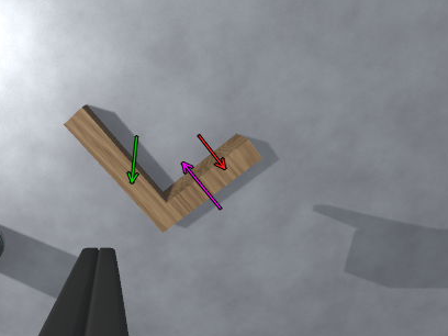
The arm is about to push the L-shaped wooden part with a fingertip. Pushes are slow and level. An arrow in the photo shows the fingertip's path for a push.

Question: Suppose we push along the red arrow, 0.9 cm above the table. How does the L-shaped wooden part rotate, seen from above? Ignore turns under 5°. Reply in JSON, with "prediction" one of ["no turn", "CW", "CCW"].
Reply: {"prediction": "CW"}
